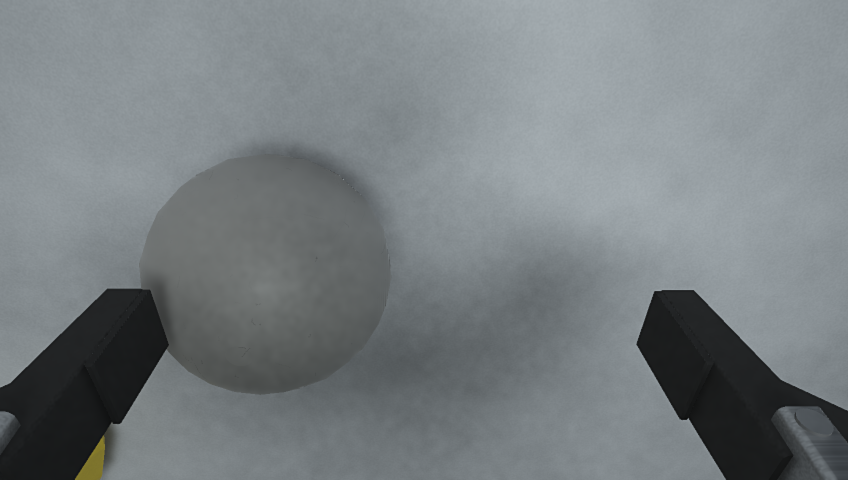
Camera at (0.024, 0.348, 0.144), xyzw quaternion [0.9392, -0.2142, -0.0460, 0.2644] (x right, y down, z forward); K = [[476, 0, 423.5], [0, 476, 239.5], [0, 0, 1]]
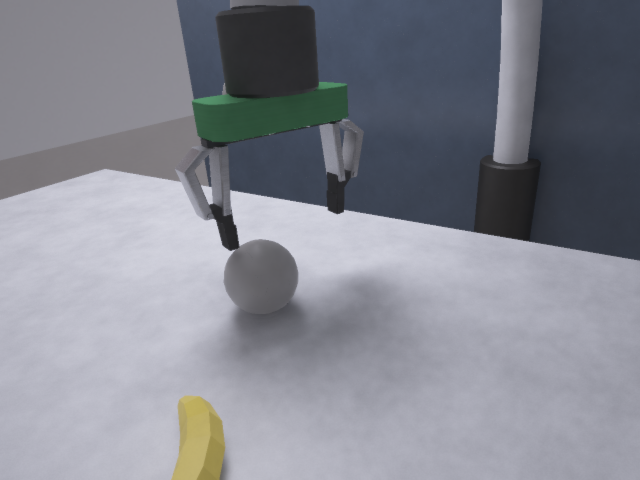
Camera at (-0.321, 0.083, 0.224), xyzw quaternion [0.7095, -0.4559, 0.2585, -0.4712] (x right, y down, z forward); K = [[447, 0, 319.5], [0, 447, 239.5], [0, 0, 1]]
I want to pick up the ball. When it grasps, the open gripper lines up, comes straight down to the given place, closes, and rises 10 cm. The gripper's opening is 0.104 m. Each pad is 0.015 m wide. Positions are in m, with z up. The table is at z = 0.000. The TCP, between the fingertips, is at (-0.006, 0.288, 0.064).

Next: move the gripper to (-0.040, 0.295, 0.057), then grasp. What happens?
It slips out of the fingers as they lift.

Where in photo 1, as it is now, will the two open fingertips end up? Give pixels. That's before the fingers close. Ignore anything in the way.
(35, 329) and (482, 329)

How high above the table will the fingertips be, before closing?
0.057 m
